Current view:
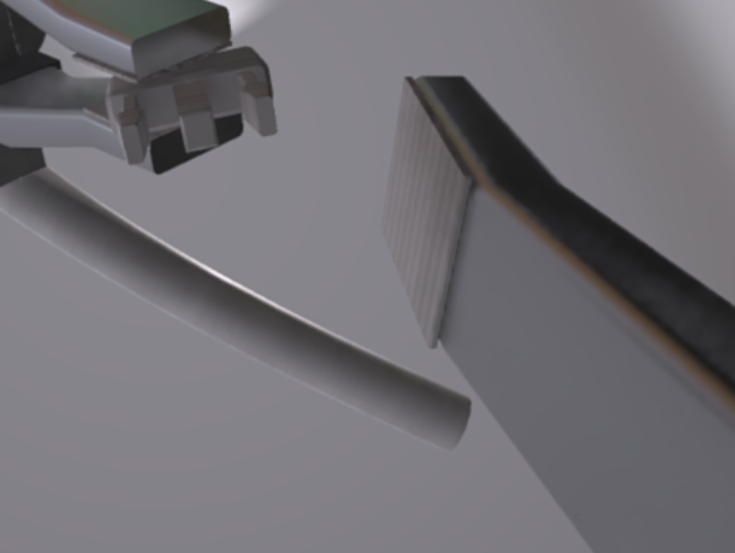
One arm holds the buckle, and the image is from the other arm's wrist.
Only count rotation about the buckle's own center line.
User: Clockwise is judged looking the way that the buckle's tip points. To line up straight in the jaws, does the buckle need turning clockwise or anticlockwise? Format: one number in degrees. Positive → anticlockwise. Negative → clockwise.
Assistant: 2

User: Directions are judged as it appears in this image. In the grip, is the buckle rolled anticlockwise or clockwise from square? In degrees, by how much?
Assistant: 2° anticlockwise

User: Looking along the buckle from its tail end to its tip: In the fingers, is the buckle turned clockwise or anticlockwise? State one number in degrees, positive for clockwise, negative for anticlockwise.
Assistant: 2

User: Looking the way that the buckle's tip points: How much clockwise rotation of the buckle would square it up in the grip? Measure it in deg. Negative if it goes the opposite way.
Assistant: -2
